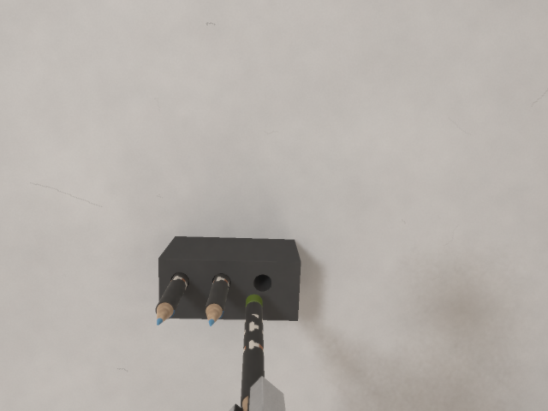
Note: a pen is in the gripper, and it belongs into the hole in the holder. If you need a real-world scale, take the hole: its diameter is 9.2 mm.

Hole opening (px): [262, 283]
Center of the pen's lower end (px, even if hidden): [254, 300]
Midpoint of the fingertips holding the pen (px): [253, 405]
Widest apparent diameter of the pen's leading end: 13 px
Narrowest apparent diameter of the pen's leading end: 11 px
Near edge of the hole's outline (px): [262, 274]
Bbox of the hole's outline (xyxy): [253, 274, 271, 291]
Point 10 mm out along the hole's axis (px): [262, 290]
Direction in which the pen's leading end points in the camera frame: [-0.04, -0.26, 0.97]
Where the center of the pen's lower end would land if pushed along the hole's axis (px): [254, 294]
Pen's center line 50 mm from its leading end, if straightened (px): [251, 354]
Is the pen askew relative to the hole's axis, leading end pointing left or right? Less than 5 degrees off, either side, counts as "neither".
neither
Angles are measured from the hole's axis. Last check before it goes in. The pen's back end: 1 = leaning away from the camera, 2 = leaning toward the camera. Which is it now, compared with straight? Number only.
1
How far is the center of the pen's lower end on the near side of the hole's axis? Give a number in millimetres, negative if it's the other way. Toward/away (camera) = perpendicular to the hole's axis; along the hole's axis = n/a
-6.3
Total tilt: 4 degrees
